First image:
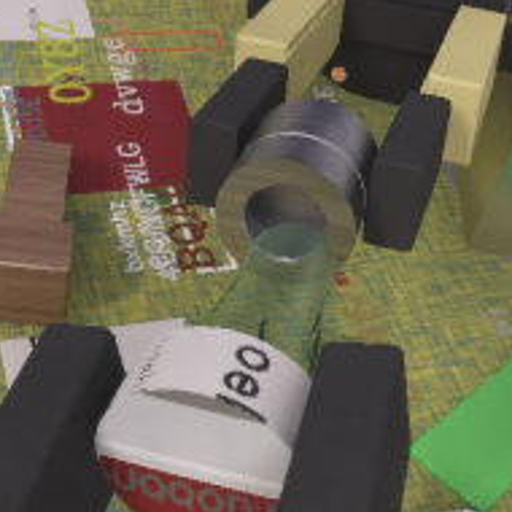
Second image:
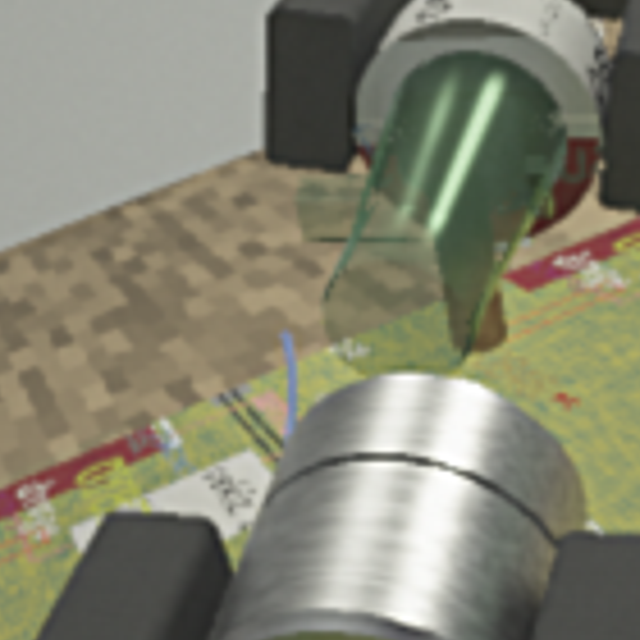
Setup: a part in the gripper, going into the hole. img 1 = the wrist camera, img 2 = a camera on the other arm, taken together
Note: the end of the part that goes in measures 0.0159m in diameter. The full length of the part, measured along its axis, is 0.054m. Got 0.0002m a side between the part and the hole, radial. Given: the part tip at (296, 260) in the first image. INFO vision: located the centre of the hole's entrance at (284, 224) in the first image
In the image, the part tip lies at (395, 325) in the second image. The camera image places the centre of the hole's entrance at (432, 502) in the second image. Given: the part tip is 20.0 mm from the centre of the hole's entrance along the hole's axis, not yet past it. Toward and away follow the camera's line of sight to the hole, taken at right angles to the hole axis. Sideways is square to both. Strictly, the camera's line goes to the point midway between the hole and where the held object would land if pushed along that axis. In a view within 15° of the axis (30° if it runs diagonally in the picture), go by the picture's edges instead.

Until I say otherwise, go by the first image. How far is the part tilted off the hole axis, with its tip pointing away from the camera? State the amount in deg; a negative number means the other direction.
-1
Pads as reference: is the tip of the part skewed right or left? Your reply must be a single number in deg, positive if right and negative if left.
1
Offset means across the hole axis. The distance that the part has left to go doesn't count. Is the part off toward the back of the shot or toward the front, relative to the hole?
Toward the front
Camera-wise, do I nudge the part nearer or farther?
farther
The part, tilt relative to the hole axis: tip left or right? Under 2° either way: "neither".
neither
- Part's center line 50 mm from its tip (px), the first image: (209, 454)
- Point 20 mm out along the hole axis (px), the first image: (258, 280)
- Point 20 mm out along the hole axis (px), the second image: (468, 374)
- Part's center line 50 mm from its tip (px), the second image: (490, 100)
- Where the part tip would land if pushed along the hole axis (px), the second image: (350, 450)
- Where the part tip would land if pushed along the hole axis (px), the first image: (319, 204)
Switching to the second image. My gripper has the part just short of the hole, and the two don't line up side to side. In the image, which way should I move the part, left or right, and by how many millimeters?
Right, 8 mm
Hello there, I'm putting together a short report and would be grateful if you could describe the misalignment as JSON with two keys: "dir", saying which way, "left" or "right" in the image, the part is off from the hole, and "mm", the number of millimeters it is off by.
{"dir": "left", "mm": 8}
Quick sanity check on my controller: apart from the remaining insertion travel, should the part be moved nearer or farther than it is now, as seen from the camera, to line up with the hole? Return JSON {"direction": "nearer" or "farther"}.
{"direction": "farther"}
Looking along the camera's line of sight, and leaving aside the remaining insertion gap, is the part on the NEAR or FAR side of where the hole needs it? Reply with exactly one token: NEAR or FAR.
NEAR
